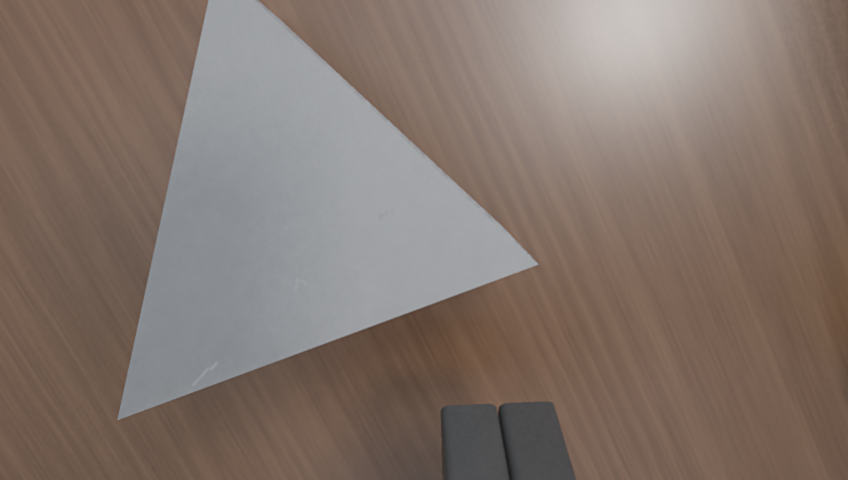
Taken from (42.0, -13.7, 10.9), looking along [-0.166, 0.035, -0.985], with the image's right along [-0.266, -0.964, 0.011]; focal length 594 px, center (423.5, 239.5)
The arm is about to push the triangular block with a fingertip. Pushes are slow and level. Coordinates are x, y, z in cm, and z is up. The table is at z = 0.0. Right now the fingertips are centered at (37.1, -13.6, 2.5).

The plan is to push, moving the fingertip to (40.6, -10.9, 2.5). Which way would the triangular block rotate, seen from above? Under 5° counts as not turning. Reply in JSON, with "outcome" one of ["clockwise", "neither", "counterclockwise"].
{"outcome": "clockwise"}

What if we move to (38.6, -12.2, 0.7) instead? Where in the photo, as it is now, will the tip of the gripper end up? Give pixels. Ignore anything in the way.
(386, 344)
